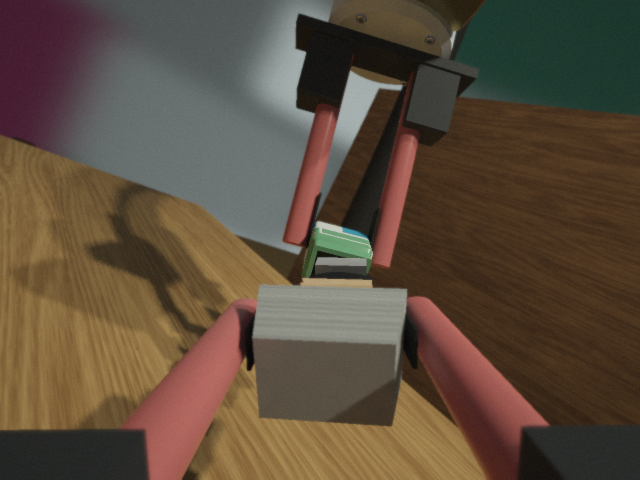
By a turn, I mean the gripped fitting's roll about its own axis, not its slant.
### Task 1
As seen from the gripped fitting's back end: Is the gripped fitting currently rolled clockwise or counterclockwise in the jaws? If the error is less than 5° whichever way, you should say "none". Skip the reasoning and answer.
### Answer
none
